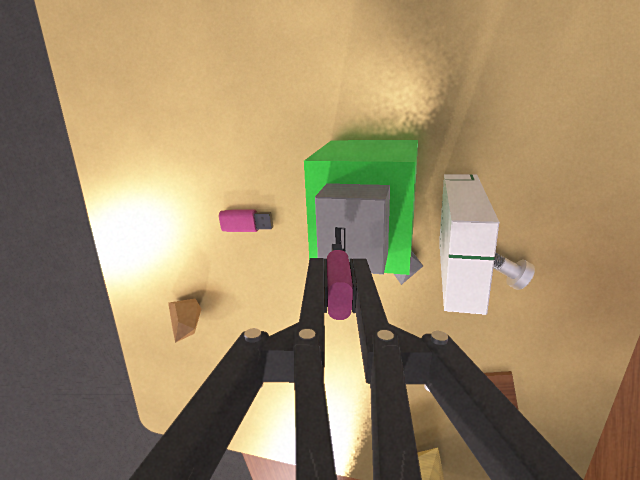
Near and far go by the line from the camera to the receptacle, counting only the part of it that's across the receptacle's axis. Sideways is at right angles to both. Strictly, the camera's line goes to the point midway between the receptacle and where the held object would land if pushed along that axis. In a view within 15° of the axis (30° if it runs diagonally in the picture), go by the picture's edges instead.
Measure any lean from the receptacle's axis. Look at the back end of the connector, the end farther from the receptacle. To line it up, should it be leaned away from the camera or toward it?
Away

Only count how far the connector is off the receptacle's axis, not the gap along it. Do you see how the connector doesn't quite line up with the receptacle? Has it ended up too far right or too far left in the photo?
It's ended up too far right.

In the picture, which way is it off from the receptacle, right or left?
right

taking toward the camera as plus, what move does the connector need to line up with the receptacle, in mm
+3.6 mm

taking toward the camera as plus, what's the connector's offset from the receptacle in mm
-3.6 mm

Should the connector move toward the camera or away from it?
toward

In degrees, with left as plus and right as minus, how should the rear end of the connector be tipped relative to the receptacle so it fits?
+12°
